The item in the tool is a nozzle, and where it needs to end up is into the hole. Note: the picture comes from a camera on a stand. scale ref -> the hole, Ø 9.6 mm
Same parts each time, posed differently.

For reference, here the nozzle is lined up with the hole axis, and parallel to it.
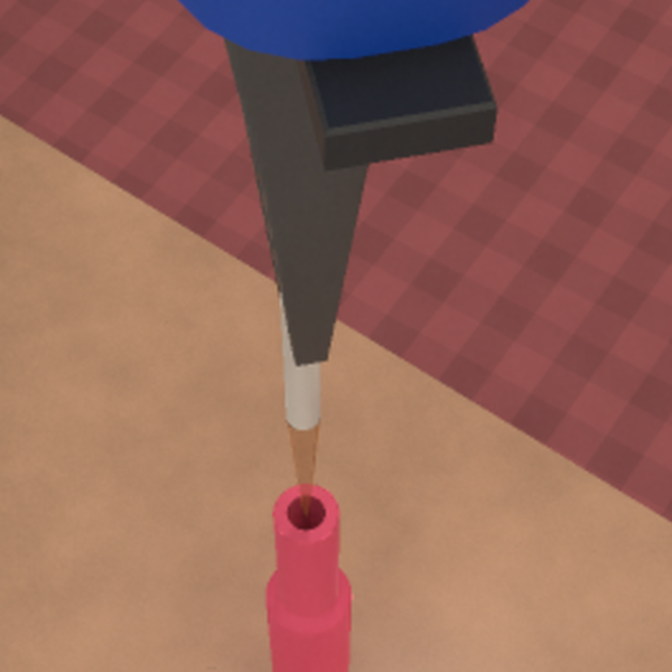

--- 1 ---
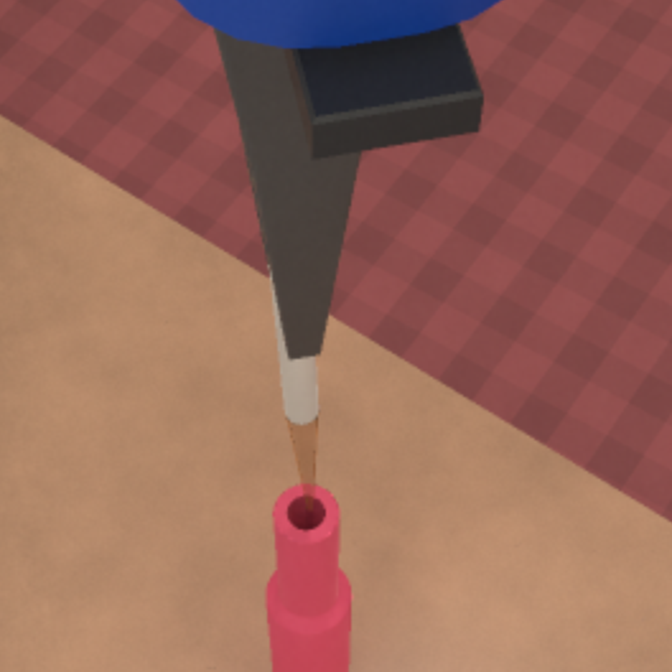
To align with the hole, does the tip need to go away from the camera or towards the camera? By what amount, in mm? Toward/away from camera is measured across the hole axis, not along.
Towards, 1.2 mm
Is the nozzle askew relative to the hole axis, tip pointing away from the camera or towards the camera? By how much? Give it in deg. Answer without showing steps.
Towards, 0.1 degrees
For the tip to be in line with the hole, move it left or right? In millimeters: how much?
Left, 1.0 mm
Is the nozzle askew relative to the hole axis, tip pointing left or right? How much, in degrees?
Right, 1.6 degrees
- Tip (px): (310,507)

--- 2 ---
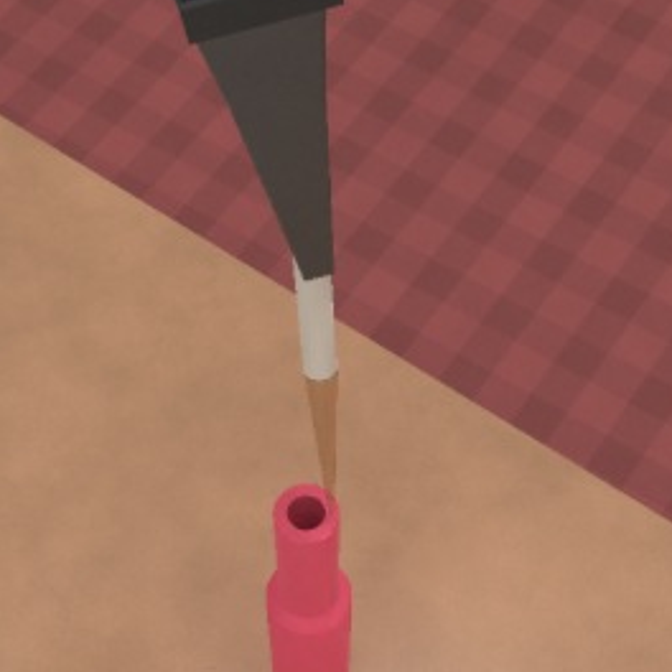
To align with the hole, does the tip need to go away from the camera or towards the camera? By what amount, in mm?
Away, 1.3 mm
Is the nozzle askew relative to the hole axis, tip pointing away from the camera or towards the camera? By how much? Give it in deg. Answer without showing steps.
Towards, 15.6 degrees
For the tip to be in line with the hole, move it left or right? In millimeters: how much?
Left, 6.3 mm
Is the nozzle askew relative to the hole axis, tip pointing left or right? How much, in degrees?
Right, 3.0 degrees
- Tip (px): (331,512)

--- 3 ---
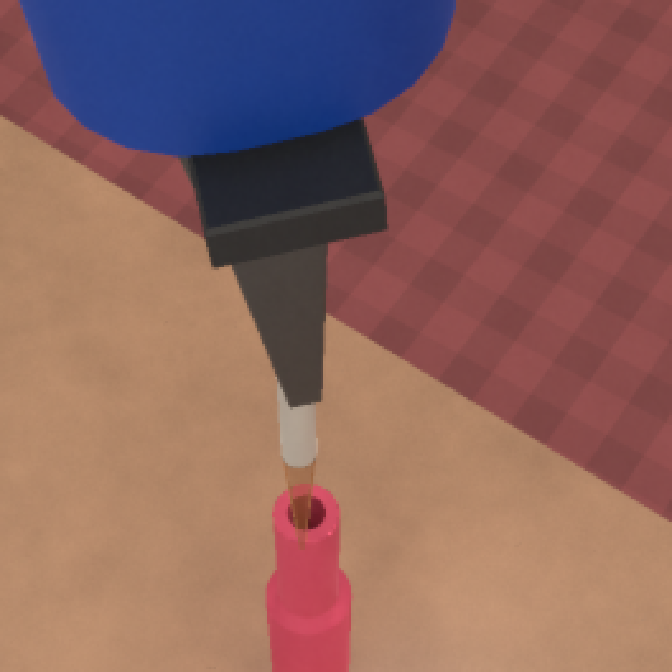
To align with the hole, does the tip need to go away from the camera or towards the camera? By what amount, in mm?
Away, 10.0 mm
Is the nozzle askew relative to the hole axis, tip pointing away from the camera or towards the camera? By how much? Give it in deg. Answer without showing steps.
0.0 degrees
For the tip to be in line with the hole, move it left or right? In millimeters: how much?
Right, 1.3 mm
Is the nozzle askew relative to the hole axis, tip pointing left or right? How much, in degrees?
0.0 degrees
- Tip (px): (302,546)

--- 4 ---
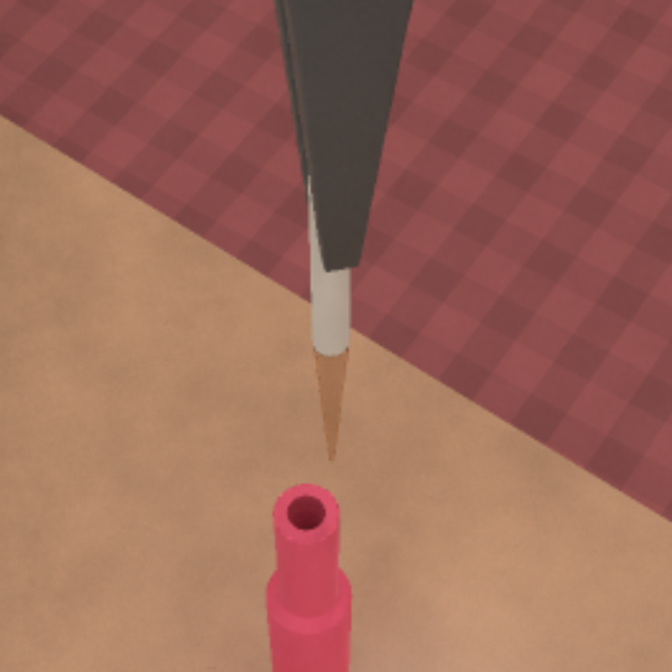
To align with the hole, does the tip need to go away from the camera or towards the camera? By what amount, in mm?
Towards, 2.3 mm
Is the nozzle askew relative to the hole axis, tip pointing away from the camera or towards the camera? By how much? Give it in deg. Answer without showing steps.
Towards, 1.9 degrees
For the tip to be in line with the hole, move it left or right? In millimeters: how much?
Left, 6.2 mm
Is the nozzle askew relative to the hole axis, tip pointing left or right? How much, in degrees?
Right, 0.3 degrees
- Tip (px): (331,458)

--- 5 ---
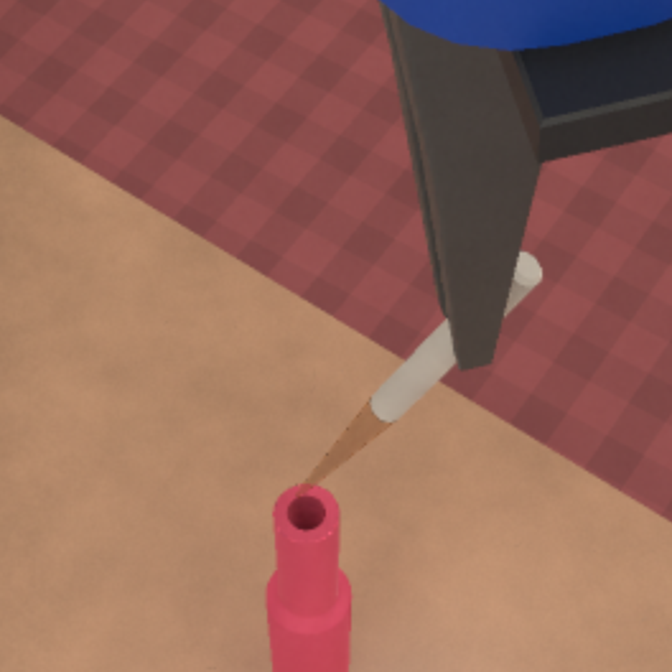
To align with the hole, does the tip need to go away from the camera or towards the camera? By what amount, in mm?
Away, 0.4 mm
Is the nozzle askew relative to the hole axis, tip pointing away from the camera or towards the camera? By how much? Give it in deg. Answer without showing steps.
Away, 2.6 degrees
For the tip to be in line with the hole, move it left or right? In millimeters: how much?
Right, 1.7 mm
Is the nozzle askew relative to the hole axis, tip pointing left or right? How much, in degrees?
Left, 24.2 degrees
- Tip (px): (298,494)

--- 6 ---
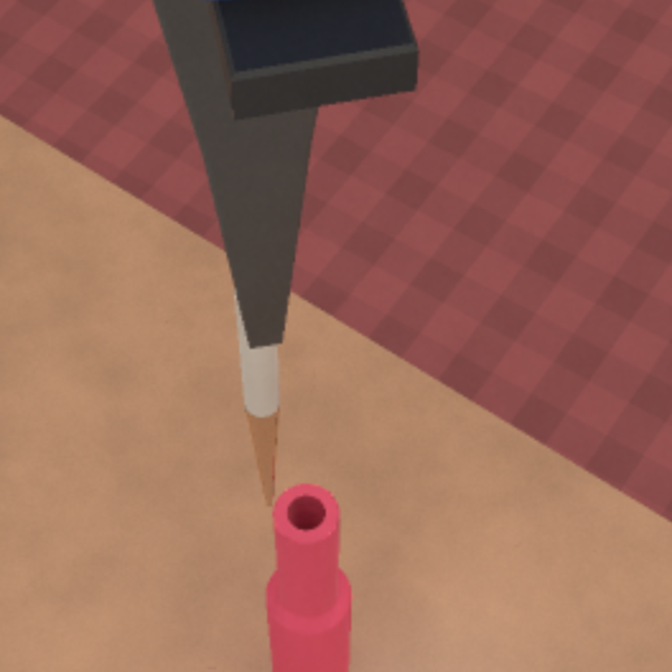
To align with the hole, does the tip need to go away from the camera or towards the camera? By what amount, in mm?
Away, 2.6 mm
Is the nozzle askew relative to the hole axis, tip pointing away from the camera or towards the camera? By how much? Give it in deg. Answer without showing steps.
Towards, 0.1 degrees
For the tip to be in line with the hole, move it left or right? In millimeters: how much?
Right, 8.8 mm
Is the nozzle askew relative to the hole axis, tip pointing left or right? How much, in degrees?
Left, 0.3 degrees
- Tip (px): (269,504)

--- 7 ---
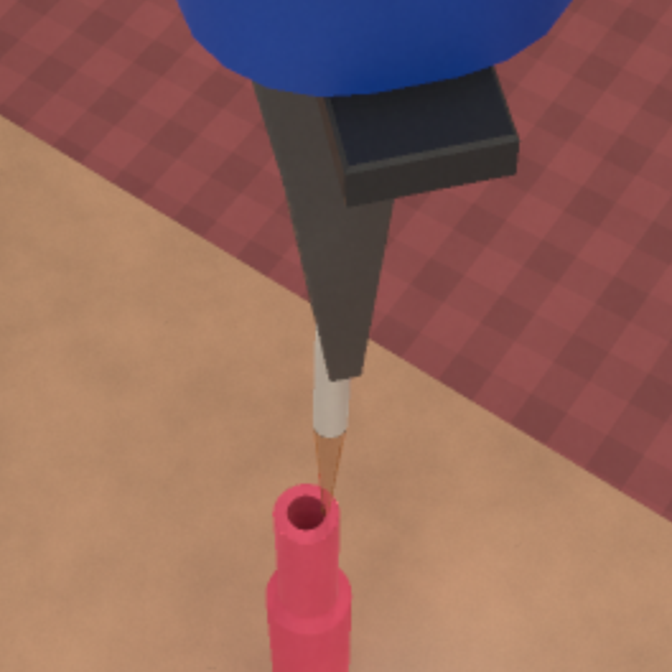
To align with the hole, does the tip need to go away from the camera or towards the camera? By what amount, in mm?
Away, 0.5 mm
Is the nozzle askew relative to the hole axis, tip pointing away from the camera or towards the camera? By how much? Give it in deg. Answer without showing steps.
Away, 1.8 degrees
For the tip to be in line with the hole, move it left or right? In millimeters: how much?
Left, 4.8 mm
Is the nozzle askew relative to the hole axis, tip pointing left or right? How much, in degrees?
Left, 1.2 degrees
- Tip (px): (325,513)
